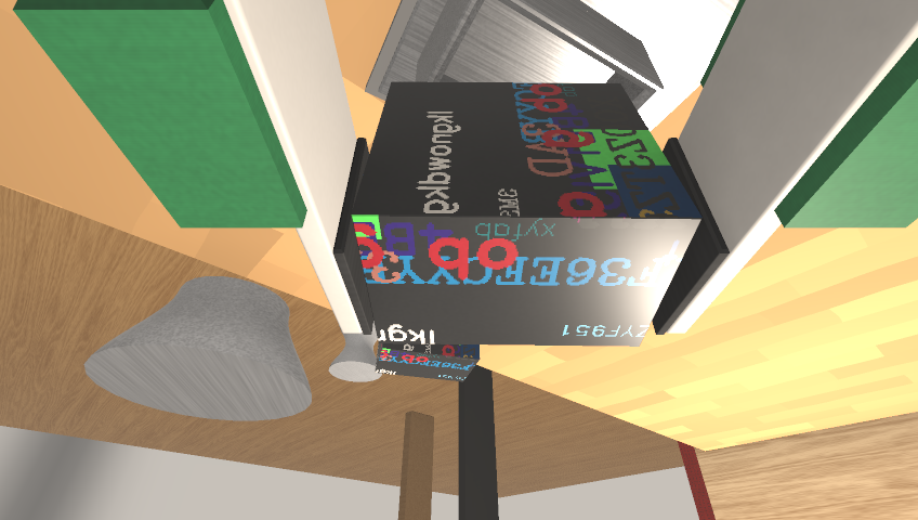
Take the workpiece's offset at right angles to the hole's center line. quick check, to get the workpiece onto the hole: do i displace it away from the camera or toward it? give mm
away from the camera, 4.1 mm
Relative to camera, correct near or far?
Far
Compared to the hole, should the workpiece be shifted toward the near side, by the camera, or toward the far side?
Toward the far side, 4.1 mm.
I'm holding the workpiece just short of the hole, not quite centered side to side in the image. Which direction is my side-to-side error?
Leftward.
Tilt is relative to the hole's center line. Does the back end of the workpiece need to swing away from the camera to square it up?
Yes
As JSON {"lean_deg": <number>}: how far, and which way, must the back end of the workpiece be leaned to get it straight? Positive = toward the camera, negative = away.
{"lean_deg": -9}
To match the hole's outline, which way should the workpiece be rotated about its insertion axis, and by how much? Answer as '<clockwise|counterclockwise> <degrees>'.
clockwise 29
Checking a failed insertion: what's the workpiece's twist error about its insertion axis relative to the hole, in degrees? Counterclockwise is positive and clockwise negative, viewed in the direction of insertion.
29°
